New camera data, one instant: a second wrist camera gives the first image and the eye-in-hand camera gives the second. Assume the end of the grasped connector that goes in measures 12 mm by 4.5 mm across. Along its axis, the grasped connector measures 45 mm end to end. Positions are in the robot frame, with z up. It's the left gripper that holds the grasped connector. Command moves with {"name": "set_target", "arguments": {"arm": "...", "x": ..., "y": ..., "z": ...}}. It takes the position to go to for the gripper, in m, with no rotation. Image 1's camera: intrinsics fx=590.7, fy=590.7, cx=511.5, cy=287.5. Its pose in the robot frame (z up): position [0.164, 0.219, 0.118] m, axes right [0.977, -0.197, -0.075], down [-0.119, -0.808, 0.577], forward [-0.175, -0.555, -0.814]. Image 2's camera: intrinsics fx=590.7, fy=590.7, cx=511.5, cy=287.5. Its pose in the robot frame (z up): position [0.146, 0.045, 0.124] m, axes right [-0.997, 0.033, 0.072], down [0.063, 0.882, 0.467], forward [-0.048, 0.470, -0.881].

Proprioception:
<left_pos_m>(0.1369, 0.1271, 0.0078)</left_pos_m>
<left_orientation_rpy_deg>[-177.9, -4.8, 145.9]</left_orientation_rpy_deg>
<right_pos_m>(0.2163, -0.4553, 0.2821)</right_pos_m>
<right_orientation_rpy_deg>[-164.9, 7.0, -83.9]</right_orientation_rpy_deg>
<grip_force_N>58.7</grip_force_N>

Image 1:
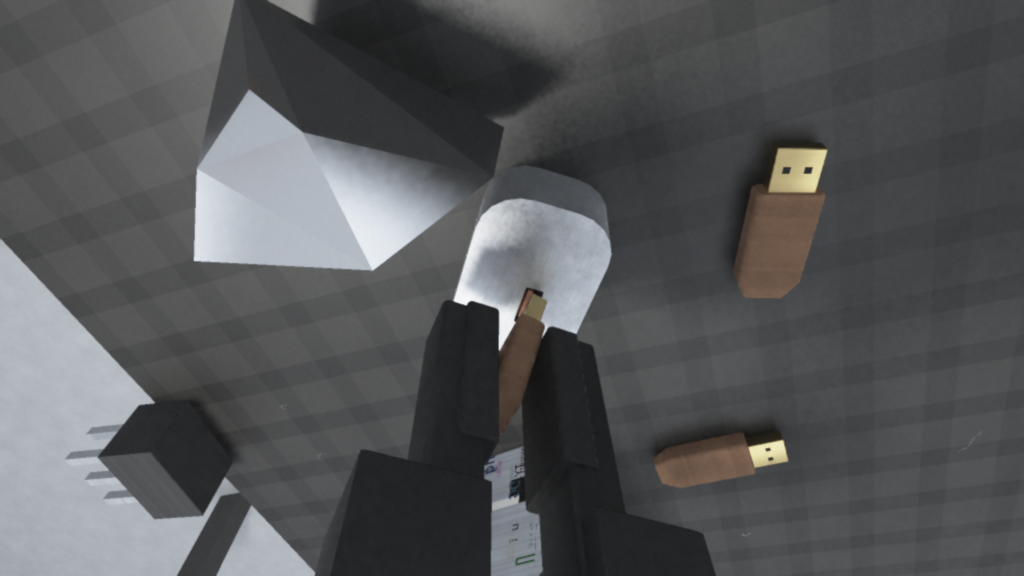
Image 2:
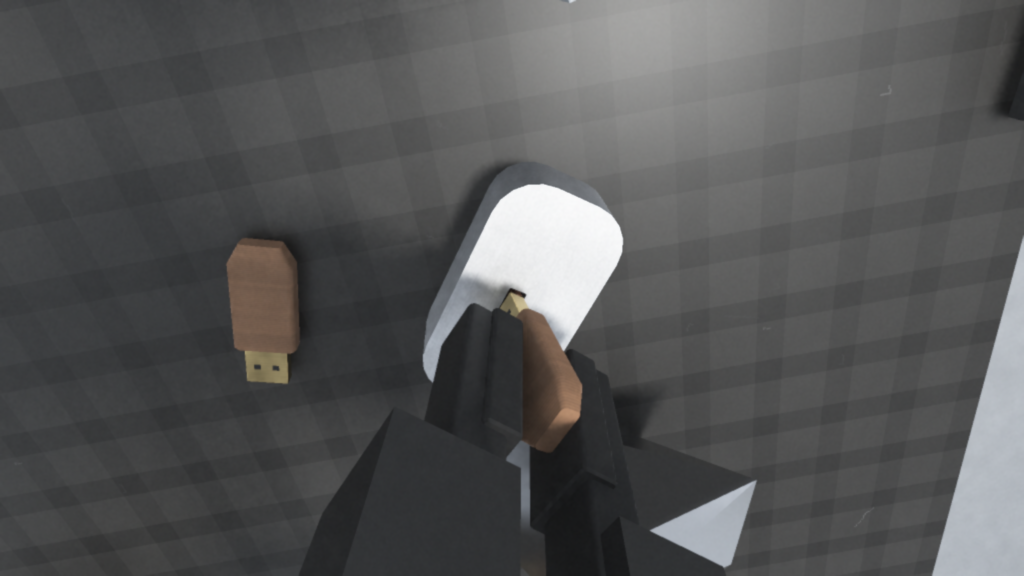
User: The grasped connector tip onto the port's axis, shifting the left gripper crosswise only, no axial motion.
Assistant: {"name": "set_target", "arguments": {"arm": "left", "x": 0.1360, "y": 0.1273, "z": 0.0078}}
